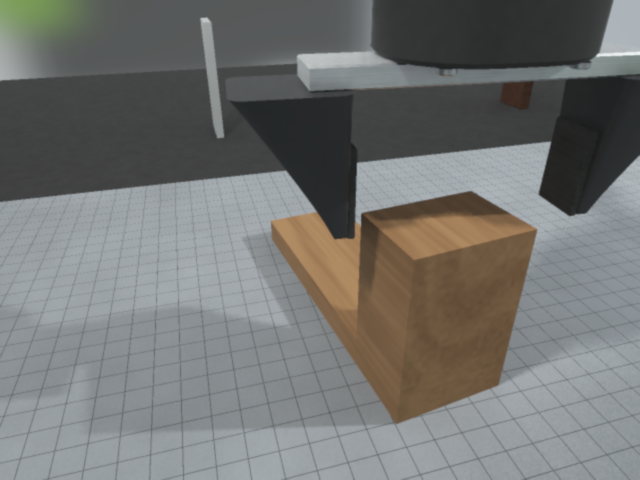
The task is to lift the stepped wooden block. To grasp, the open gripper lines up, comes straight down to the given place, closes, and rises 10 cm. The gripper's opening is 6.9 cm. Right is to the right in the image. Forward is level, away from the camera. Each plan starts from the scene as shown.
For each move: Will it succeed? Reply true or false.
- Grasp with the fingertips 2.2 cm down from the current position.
true
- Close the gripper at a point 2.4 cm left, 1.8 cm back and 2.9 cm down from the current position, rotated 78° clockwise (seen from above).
true
